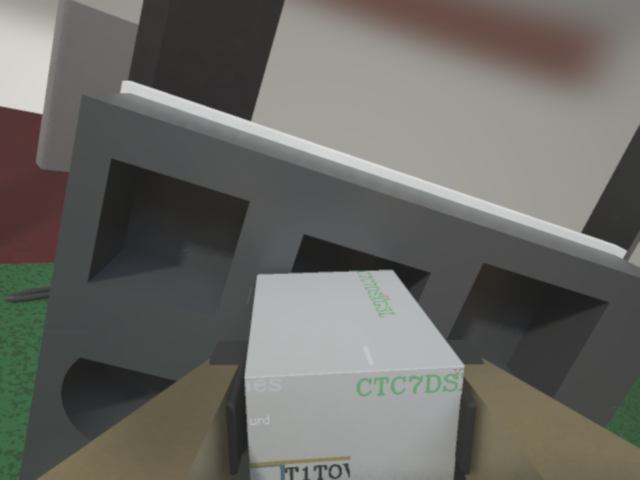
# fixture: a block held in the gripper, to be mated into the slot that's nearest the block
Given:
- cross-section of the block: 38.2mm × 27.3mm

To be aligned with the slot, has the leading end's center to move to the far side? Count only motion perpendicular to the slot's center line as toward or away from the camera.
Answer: no
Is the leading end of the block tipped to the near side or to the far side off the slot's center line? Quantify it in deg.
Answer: far side, 2.8°
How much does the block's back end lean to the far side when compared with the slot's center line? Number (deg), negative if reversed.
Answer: -2.8
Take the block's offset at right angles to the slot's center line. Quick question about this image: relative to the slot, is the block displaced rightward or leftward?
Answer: It's displaced leftward.
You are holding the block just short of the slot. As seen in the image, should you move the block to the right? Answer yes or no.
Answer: Yes
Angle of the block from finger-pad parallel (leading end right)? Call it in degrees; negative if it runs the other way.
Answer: -5.2
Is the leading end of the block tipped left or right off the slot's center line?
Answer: left
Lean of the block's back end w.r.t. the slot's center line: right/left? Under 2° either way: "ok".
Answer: right
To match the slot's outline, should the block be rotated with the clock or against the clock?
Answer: with
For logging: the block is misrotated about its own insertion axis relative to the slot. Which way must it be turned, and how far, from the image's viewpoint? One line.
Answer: clockwise 18.6 degrees
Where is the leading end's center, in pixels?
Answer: (325, 316)
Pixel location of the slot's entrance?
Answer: (352, 296)
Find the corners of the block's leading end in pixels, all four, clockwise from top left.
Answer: (257, 274), (392, 270), (388, 355), (261, 362)
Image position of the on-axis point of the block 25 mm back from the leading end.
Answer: (336, 361)
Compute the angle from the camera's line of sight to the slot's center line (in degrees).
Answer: 26.6°
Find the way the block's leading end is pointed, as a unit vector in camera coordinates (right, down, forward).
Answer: [-0.09, -0.27, 0.96]
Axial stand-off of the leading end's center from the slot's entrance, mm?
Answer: 3 mm
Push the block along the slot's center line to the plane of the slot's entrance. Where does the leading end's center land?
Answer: (325, 312)
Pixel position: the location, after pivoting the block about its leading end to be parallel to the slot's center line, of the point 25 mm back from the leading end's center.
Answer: (332, 367)
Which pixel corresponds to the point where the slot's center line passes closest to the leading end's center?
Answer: (353, 300)
